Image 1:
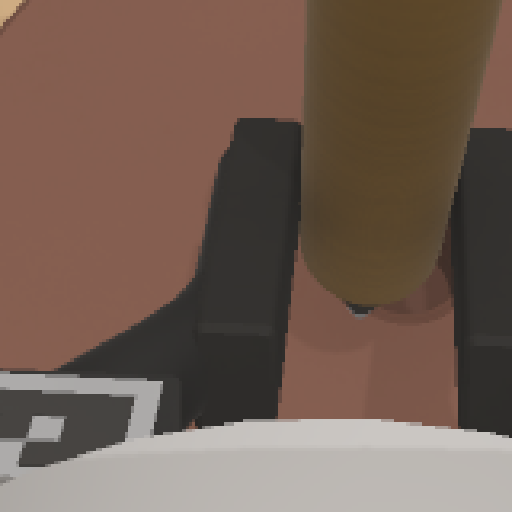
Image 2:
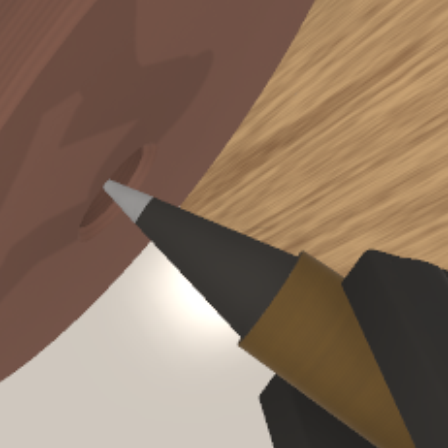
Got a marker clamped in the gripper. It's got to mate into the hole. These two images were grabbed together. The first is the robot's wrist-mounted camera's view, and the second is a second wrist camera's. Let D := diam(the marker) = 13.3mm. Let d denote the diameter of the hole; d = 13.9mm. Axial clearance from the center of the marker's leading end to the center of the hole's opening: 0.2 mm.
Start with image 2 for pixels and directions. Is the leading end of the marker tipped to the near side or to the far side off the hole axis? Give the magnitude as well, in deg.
6 deg to the near side
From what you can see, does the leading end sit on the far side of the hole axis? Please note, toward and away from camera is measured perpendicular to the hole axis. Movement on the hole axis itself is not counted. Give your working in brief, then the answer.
Image 2: leading end at [106, 183], hole at [118, 192]
Image 1: leading end at [359, 312], hole at [407, 245]
Let g be the gap along the axis, d the offset away from image 2's camera, and s the offset downward in image 2
s ≈ 0.1 mm
In image 2 it looks -1.8 mm out along the axis: 0.97 g + 0.24 d = -1.8
In image 1 it looks -7.7 mm out along the axis: 0.24 g + 0.88 d - 0.4 s = -7.7
Solving: g = 0.3 mm, d = -8.8 mm
=> no
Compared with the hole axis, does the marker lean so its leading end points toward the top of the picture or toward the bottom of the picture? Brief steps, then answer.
Leading end at [106, 183]
30 mm back along its center line: [330, 339]
If it were straight, that would be at [324, 352]
The difference has a component of 14.1 px toward the top of the picture
At about 9.07 px/mm, that's 14.1 / 9.07 = 1.6 mm
Its rear end leans asin(1.6 / 30) = 3° that way, so its leading end points toward the bottom of the picture
=> down
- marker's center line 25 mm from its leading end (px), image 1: [371, 224]
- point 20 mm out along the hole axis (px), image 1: [417, 196]
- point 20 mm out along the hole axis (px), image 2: [248, 292]
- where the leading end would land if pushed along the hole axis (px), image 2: [104, 182]
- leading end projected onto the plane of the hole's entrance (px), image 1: [359, 312]
